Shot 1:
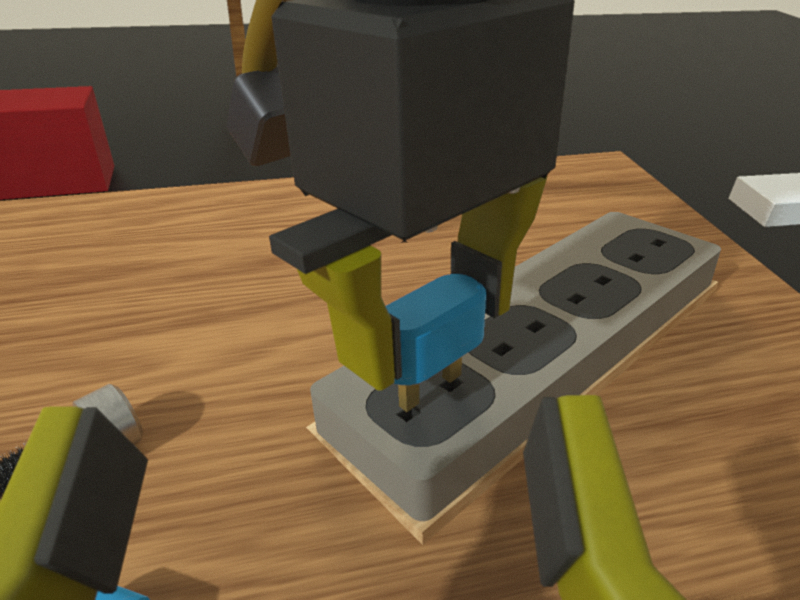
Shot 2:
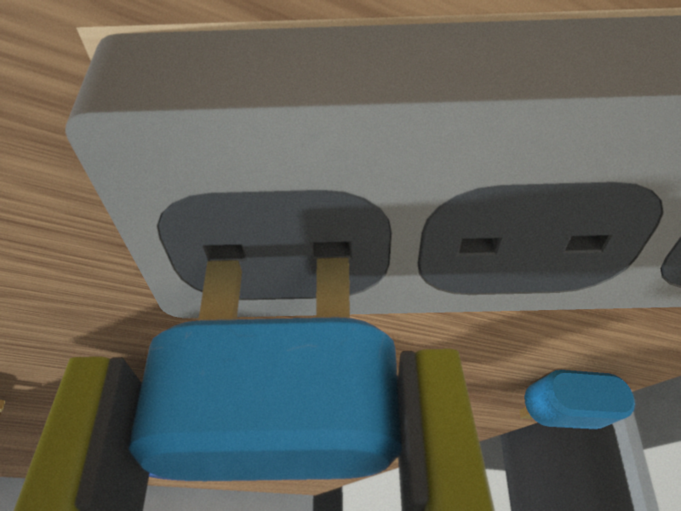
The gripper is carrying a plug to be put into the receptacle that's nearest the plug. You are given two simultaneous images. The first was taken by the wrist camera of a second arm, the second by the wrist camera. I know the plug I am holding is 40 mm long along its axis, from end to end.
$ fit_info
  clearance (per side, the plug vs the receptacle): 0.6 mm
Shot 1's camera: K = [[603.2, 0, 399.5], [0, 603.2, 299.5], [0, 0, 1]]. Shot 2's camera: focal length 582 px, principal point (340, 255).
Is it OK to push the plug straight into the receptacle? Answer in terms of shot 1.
Yes. It's lined up and straight, so guide it straight in.
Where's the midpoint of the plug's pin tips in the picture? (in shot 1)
(431, 391)
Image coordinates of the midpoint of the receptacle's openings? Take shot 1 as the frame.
(430, 398)
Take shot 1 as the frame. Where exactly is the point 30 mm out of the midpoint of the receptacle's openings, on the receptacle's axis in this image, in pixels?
(430, 333)
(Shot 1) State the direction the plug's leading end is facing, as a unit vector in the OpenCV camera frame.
[0.03, 0.83, 0.56]
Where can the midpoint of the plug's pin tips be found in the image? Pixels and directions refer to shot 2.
(279, 263)
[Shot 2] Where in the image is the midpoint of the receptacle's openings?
(278, 252)
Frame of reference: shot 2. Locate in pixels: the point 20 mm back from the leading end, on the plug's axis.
(273, 352)
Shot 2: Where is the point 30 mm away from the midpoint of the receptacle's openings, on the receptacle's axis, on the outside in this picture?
(269, 389)
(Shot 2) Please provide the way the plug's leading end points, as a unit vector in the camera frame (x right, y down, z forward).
[-0.01, -0.81, 0.59]
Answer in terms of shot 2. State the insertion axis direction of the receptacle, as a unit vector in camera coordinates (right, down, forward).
[-0.01, -0.81, 0.59]
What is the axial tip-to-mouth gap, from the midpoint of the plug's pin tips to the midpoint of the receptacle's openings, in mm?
3
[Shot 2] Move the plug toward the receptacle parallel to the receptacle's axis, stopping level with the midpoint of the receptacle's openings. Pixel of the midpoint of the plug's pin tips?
(279, 251)
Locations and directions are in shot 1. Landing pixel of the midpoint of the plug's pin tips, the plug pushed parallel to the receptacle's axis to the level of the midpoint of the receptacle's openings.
(431, 397)
